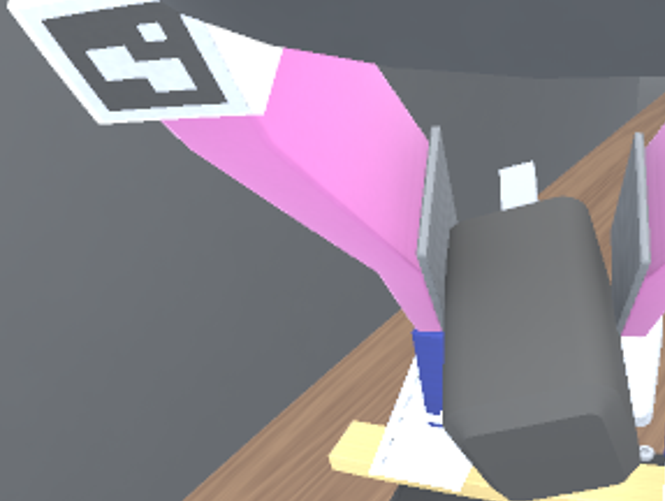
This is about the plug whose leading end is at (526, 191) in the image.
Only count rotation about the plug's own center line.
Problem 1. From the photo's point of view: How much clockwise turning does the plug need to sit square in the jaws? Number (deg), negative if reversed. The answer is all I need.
17
